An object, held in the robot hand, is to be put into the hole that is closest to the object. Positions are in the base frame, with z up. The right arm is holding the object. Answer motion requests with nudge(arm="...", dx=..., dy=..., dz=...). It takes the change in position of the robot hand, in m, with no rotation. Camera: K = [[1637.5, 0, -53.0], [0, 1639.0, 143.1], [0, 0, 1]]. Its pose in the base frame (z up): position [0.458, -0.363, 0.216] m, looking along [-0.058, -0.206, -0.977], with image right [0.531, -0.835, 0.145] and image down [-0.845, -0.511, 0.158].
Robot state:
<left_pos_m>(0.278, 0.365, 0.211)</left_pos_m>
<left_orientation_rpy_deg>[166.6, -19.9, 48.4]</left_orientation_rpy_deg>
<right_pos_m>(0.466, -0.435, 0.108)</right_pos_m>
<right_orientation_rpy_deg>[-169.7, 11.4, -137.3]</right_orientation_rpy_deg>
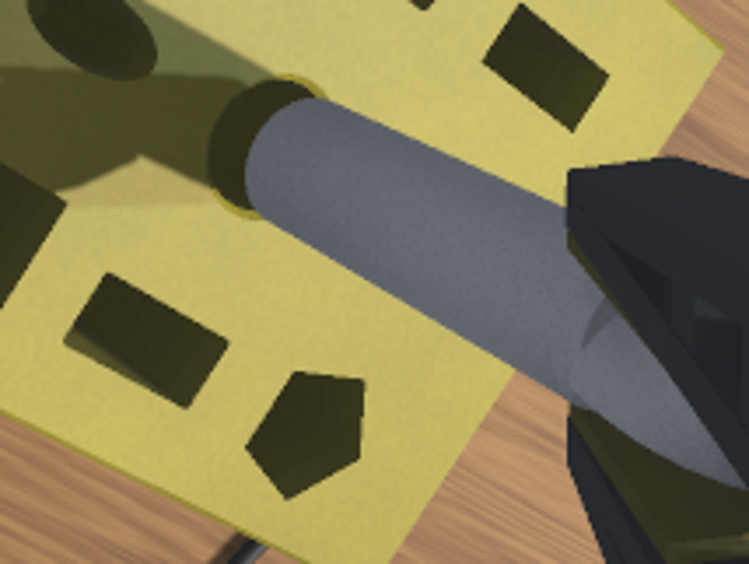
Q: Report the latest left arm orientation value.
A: [166.6, -19.9, 48.4]

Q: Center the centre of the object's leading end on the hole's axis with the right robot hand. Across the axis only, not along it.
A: nudge(arm="right", dx=0.000, dy=-0.001, dz=0.000)
